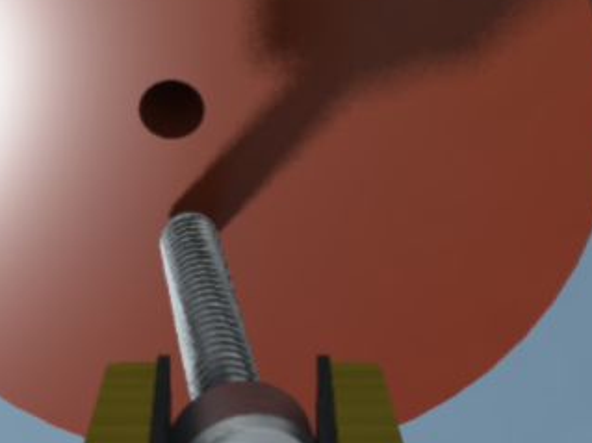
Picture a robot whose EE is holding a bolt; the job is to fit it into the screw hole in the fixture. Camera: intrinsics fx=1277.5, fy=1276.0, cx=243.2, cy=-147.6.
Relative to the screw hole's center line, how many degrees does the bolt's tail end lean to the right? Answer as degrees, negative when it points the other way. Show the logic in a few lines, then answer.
Tip at [188, 237]
30 mm back along its center line: [218, 362]
If it were straight, that would be at [178, 389]
The difference has a component of 37.7 px to the right
At about 8.83 px/mm, that's 37.7 / 8.83 = 4.3 mm
Its tail end leans asin(4.3 / 30) = 8° that way, so its tip points to the left
So: 8

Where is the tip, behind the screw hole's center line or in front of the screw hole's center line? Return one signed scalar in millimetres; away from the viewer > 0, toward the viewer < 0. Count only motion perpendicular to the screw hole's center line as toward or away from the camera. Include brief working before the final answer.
Tip at [188, 237], screw hole at [171, 109]
Gap along the axis ≈ 2.3 mm
Pushed straight in, it lands at [189, 227]
Its miss has a component of 116.4 px away from the viewer
Scale that way ≈ 6.54 px/mm
Offset = 116.4 / 6.54 = 17.8 mm
So: 17.8

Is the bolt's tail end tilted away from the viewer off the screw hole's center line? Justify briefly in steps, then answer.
Tip at [188, 237]
30 mm back along its center line: [218, 362]
If it were straight, that would be at [178, 389]
The difference has a component of 26.3 px toward the viewer
At about 7.43 px/mm, that's 26.3 / 7.43 = 3.5 mm
Its tail end leans asin(3.5 / 30) = 7° that way, so its tip points away from the viewer
So: no

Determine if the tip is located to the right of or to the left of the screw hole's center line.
right

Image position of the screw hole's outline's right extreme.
[204, 112]

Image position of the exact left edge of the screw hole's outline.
[138, 107]

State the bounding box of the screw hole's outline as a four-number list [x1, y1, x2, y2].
[138, 79, 204, 139]

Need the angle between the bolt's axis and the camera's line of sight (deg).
28

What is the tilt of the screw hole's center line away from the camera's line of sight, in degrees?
28
